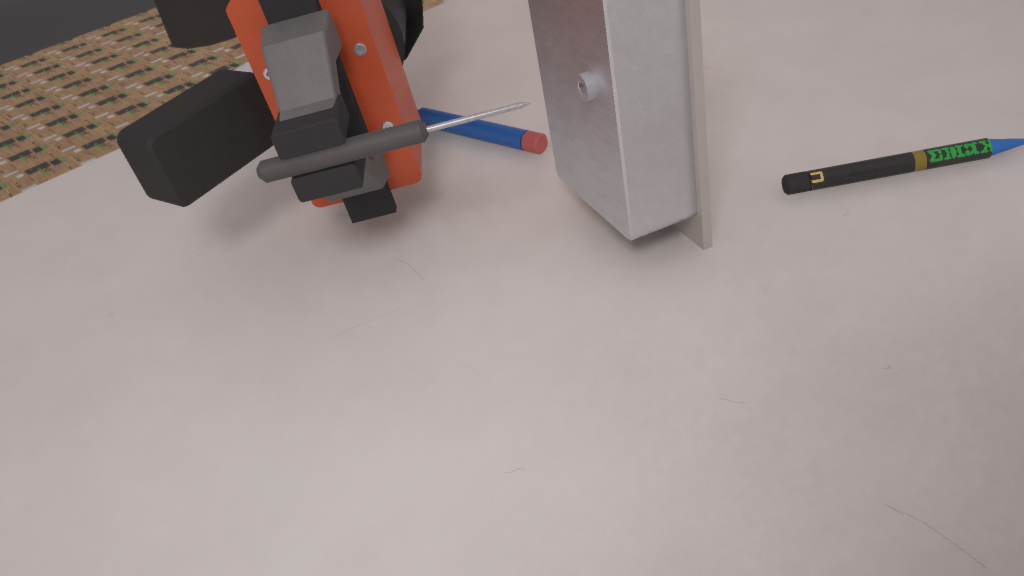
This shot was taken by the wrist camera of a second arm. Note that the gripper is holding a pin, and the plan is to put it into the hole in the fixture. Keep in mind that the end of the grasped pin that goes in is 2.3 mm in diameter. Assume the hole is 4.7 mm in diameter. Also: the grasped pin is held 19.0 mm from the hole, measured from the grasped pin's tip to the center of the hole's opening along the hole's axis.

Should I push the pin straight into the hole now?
No. Tilt the pin's back end 4.2° down in the image and 18.1° closer to the camera, pivoting on its leading end. Shift the pin 1 mm down in the image and 1 mm closer to the camera. Then slide it straight in.
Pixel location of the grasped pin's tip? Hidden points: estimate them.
x=531, y=102
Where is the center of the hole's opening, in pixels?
x=581, y=88
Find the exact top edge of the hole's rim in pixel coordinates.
x=579, y=81
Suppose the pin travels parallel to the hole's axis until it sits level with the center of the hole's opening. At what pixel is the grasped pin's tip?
x=579, y=85
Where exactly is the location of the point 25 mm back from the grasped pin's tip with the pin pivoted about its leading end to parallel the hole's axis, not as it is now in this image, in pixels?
x=465, y=124
